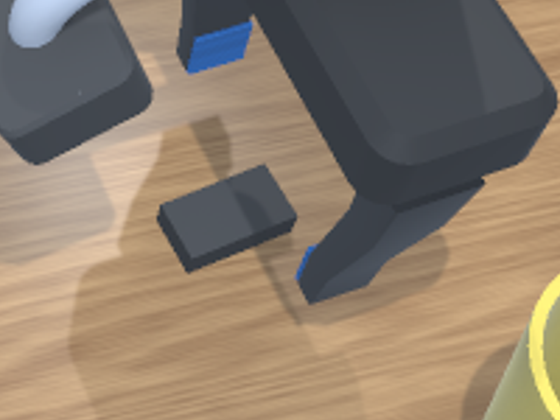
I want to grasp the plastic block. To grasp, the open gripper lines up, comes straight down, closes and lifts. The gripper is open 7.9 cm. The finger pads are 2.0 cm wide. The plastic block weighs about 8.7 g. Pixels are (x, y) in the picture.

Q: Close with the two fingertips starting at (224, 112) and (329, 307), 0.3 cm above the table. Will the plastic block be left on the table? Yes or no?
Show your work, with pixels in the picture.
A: Way in: clear.
The fingers overlap it by 0.9 cm from their tips.
Width at the pads: 2.1 cm
Once gripped, the pads press on it head-on.
Weight: about 8.7 g
Center of mass: (226, 218), 1.6 cm horizontally from the middle of where it's gripped
The pads can hold that.
Answer: No
